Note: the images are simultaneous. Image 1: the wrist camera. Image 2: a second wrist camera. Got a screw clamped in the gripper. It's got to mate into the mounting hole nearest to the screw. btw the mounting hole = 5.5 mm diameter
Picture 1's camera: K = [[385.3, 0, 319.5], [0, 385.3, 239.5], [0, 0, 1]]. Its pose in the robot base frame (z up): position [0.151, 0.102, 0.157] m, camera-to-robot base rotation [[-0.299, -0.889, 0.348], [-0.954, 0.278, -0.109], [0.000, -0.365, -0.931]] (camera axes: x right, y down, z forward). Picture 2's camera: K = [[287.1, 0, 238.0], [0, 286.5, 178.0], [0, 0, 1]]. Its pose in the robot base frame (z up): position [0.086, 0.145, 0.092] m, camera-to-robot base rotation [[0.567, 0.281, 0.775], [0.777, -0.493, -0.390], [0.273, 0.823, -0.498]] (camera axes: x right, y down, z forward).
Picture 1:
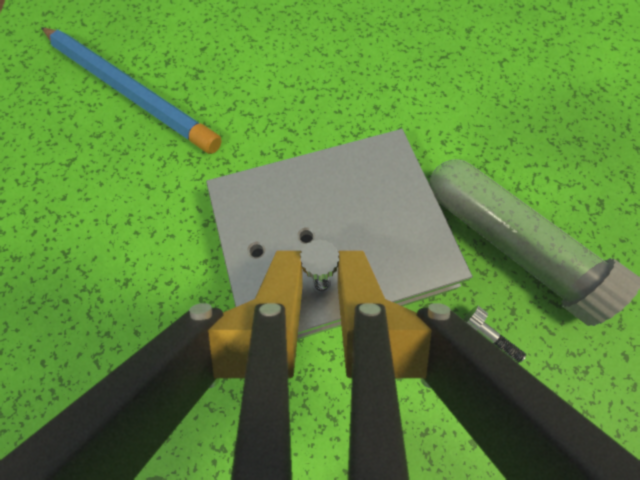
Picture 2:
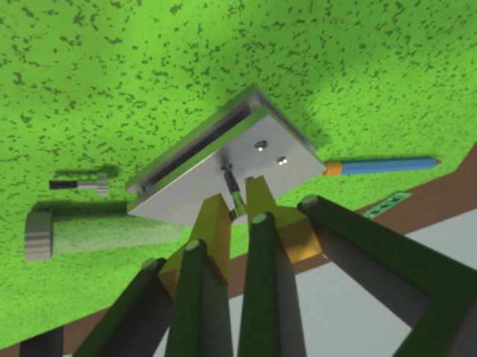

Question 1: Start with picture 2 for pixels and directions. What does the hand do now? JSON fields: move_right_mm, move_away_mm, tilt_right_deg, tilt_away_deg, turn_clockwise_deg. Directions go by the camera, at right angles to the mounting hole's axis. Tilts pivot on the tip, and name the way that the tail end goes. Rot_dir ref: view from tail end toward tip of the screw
{"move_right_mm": 0.1, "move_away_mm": 0.6, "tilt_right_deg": -3, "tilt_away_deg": -4, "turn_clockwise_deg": 0}
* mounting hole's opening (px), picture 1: (321,283)
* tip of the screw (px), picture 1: (321,283)
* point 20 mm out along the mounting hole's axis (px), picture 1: (322,267)
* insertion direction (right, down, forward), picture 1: [0.00, 0.36, 0.93]
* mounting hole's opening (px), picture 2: (226,168)
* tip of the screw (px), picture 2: (227,172)
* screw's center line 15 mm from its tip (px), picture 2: (238,200)
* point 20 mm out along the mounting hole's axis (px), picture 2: (238,205)
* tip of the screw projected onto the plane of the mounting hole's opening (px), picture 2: (226,167)
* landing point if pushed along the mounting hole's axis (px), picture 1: (321,285)
